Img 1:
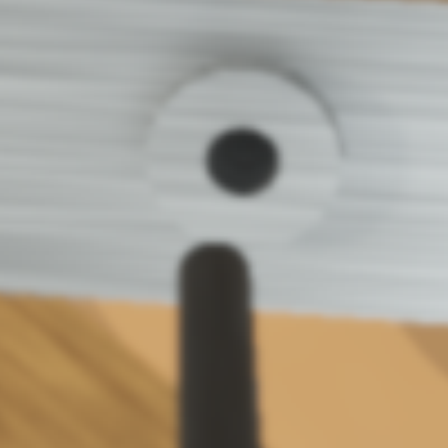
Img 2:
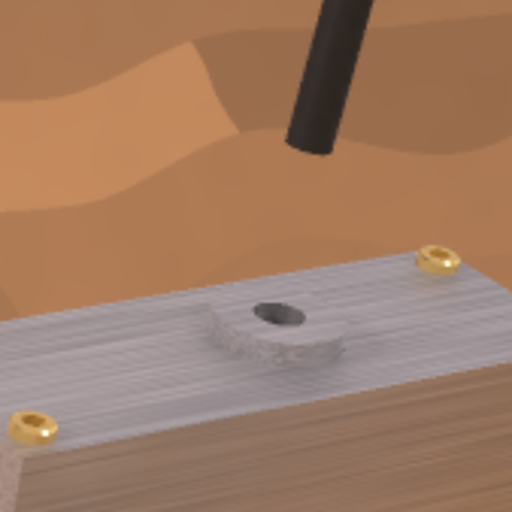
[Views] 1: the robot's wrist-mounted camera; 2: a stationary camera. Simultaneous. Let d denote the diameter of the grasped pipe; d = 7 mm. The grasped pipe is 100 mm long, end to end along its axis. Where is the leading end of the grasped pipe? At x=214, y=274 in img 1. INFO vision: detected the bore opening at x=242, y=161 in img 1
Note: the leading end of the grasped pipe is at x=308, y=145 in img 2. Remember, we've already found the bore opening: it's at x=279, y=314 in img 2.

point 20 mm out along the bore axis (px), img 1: x=229, y=244
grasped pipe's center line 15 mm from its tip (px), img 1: x=216, y=351
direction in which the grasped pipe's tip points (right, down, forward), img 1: [0.02, -0.38, 0.93]
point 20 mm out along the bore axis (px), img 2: x=305, y=189
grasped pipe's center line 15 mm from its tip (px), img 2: x=335, y=47
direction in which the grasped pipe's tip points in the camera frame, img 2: [-0.23, 0.88, 0.41]
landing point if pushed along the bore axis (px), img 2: x=274, y=314
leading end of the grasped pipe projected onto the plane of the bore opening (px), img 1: x=233, y=160

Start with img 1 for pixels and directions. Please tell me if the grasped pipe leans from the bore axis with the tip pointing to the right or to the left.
left

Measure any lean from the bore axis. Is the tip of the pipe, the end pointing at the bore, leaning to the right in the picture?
No

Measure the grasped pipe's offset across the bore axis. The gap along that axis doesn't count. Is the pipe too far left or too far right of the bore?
left

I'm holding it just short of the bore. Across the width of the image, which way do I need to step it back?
To the right.
